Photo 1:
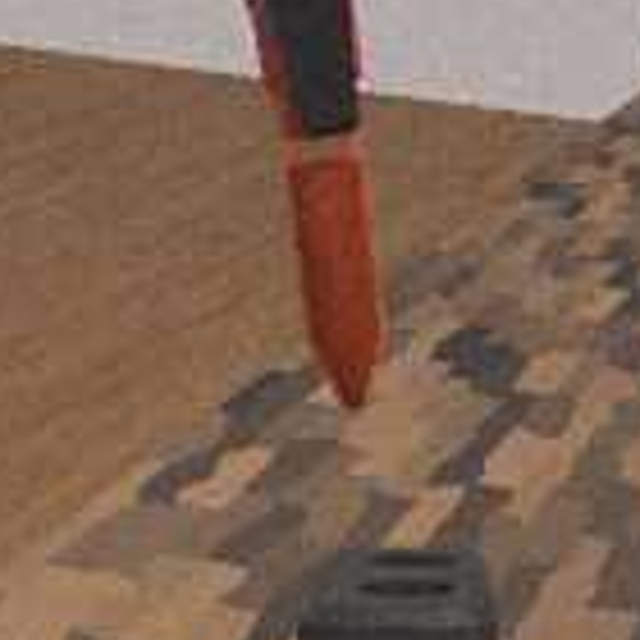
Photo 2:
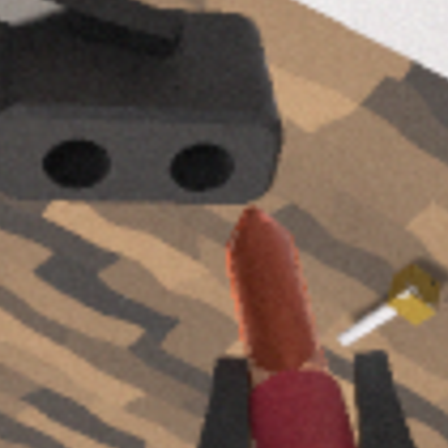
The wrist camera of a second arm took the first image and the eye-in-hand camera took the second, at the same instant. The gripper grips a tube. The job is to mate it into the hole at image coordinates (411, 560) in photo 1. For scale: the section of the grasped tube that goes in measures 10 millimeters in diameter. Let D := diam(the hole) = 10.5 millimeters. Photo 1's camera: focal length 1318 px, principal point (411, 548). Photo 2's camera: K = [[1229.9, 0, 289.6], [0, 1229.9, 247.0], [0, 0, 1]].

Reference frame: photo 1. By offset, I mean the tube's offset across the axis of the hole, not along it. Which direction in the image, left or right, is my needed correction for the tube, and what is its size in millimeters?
Right, 6.7 mm
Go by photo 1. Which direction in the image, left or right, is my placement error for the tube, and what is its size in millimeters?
Left, 6.7 mm
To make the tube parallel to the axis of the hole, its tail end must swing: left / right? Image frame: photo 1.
Right
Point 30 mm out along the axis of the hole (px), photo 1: (412, 305)
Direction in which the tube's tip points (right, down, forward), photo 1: [0.12, 0.98, 0.15]
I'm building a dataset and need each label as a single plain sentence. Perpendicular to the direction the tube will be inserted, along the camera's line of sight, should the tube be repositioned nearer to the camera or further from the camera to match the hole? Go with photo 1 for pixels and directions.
It should be repositioned nearer to the camera.
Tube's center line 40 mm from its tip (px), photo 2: (296, 408)
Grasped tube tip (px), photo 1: (355, 415)
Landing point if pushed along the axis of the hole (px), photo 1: (355, 554)
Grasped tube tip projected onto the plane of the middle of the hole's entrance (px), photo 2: (236, 135)
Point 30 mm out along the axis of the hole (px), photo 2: (225, 309)
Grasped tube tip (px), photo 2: (251, 211)
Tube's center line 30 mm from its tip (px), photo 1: (323, 161)
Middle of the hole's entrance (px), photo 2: (202, 167)
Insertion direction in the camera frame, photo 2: [-0.16, -0.72, 0.68]
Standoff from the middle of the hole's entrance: 17.0 mm
